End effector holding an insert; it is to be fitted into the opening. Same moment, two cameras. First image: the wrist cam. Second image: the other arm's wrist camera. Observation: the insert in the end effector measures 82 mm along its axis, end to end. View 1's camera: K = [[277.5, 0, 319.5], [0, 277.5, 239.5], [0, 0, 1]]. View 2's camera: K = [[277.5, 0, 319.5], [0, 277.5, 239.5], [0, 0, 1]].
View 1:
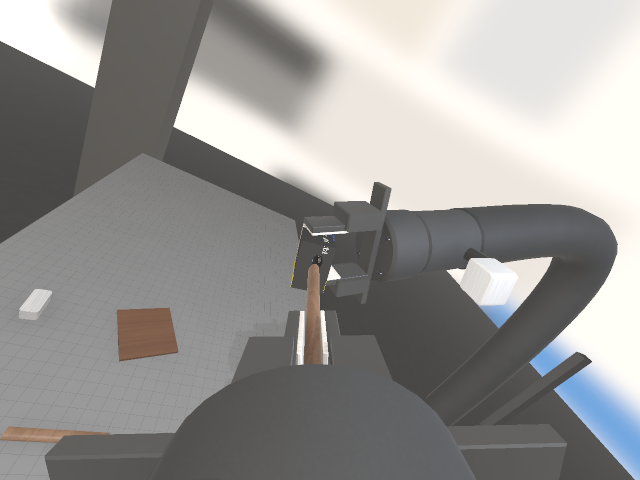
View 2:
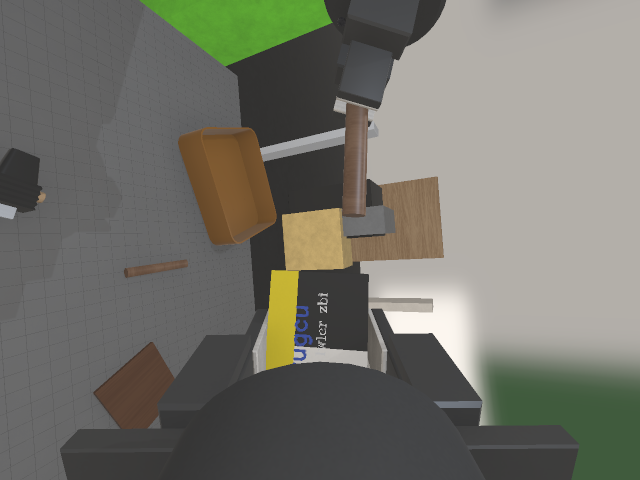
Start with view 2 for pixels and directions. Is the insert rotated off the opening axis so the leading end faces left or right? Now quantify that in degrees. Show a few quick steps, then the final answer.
Leading end at (353, 215)
50 mm back along its center line: (356, 118)
If it were straight, that would be at (356, 118)
The difference has a component of 0.5 px right
At about 2.01 px/mm, that's 0.5 / 2.01 = 0.2 mm
Its tail end leans asin(0.2 / 50) = 0° that way
Answer: 0°

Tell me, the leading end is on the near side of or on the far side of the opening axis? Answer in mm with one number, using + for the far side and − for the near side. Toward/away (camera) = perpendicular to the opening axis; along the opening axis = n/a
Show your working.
View 2: leading end at (353, 215), opening at (335, 273)
View 1: leading end at (313, 271), opening at (316, 262)
Let g be the gap along the axis, d the offset away from view 2's camera, and s the offset to the right in view 2
s ≈ 7.6 mm
In view 2 it looks 27.6 mm out along the axis: 1.0 g - 0.04 d = 27.6
In view 1 it looks -2.2 mm across the axis (right is positive): -0.98 d + 0.19 s = -2.2
Solving: g = 27.7 mm, d = 3.7 mm
Answer: +3.7

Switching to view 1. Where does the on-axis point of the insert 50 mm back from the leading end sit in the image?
(312, 323)

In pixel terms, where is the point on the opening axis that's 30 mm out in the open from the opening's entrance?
(317, 284)

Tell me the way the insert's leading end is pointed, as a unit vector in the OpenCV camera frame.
[-0.01, -0.39, 0.92]

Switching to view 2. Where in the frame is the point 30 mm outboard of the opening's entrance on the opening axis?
(337, 208)

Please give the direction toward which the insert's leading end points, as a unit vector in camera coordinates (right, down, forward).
[-0.05, 0.99, -0.16]

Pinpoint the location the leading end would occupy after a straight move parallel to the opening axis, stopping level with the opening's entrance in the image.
(352, 274)

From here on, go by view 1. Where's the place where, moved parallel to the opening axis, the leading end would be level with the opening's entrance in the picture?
(313, 252)
